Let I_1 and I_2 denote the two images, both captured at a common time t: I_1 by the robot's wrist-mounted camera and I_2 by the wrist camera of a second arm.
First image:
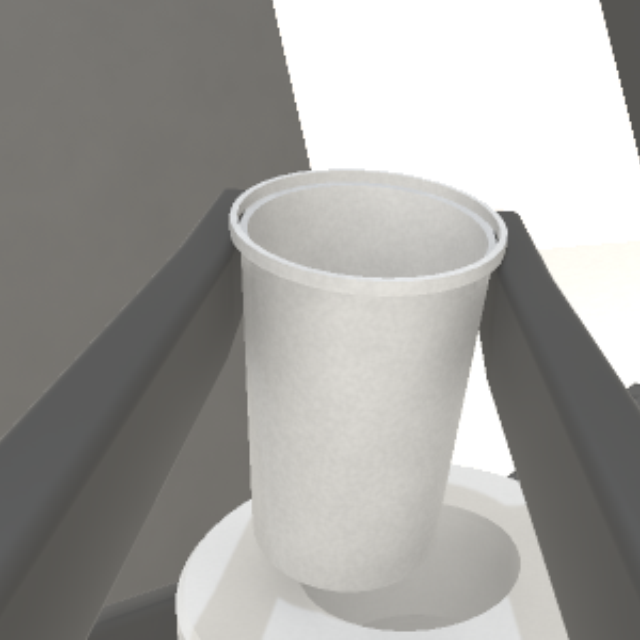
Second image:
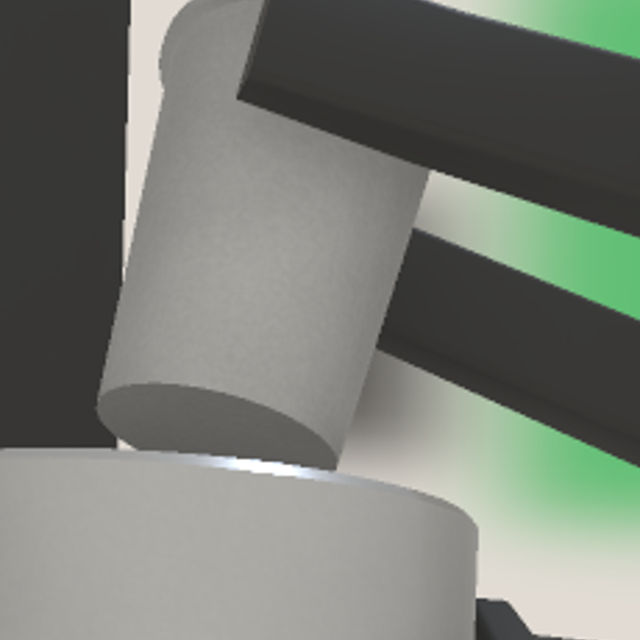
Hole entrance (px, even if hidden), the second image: [192, 505]
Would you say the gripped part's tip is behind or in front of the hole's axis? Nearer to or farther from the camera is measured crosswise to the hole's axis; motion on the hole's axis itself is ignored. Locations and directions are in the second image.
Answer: In front
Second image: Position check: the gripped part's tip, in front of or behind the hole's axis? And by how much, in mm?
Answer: In front, 9.6 mm
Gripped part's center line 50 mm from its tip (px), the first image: [368, 225]
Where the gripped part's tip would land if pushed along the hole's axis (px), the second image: [210, 495]
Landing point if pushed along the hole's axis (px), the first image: [346, 560]
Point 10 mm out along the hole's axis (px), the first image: [406, 496]
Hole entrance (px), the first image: [408, 558]
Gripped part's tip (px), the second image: [215, 439]
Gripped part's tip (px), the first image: [345, 519]
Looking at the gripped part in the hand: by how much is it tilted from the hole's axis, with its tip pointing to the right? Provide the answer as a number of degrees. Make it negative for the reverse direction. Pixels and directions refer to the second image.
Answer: -9
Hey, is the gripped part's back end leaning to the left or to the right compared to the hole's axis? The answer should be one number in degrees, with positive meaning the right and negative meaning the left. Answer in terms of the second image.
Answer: 9
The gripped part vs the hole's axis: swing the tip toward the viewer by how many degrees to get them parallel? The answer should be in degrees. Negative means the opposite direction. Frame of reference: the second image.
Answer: -9
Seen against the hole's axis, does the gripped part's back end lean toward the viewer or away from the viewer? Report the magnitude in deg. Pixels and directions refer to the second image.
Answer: Away, 9°
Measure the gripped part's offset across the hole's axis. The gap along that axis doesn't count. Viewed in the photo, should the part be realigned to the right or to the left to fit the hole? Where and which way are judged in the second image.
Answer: Left
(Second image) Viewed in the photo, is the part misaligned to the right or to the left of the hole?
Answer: Right
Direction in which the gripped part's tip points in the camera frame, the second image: [-0.25, 0.90, -0.36]
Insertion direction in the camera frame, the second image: [-0.09, 0.97, -0.21]
